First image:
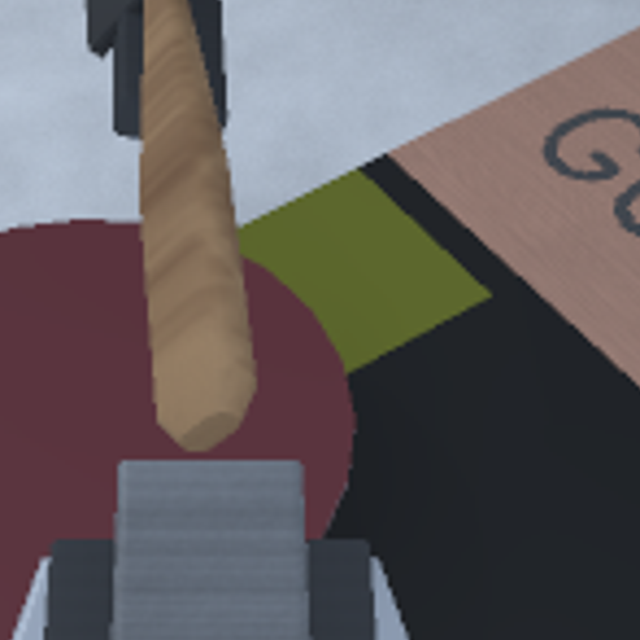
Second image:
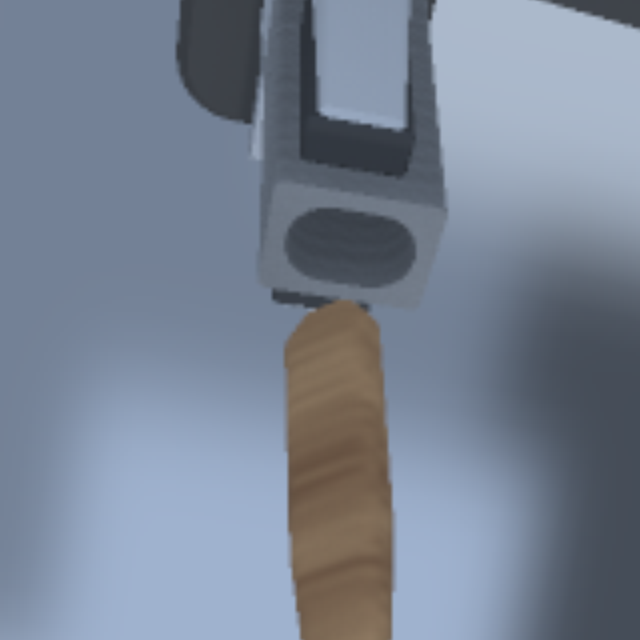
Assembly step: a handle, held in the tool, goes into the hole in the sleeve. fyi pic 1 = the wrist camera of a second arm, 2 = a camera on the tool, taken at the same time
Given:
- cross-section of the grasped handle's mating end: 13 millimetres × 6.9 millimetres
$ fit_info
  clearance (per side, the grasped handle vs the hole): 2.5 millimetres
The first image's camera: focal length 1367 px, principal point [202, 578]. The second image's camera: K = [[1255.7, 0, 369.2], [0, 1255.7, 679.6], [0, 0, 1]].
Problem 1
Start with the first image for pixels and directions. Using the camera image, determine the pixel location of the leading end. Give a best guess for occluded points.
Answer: [209, 432]
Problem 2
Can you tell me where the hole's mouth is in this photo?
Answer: [209, 528]
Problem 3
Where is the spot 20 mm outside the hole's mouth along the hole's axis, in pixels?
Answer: [209, 372]
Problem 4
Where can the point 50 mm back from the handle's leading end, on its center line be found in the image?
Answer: [175, 102]
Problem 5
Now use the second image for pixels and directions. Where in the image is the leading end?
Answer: [330, 316]
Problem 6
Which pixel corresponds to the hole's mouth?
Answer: [350, 249]
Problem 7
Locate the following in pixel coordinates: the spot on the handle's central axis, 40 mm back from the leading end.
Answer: [343, 577]
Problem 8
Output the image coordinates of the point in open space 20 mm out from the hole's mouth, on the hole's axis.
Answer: [353, 351]
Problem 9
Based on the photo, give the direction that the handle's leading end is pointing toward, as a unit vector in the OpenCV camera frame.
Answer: [-0.05, -0.88, 0.47]
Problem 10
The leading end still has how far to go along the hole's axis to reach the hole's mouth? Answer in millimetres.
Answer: 14.2 mm
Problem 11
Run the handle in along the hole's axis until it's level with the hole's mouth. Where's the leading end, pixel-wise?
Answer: [329, 245]
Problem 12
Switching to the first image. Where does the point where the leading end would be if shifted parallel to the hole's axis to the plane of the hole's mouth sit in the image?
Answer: [209, 544]
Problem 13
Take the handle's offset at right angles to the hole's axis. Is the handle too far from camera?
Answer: Yes
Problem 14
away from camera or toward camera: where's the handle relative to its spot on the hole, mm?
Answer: away from camera, 2.9 mm
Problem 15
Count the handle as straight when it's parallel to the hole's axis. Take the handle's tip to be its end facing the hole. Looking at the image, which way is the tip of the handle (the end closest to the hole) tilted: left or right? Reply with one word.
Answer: right
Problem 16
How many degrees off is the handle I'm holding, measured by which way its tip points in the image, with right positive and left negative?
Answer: 5°
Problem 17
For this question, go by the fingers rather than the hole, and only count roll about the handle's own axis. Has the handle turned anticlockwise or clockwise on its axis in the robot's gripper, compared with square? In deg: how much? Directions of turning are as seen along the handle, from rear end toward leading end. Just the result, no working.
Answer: anticlockwise, 27°
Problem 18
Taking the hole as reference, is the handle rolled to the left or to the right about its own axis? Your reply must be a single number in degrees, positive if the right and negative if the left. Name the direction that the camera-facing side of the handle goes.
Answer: +40
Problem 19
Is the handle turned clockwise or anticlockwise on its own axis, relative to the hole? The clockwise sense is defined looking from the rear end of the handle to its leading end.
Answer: anticlockwise
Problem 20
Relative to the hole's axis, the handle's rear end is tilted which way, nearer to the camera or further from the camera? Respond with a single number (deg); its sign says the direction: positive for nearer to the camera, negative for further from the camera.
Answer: +2
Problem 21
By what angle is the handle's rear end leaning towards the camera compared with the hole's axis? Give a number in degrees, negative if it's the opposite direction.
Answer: +2
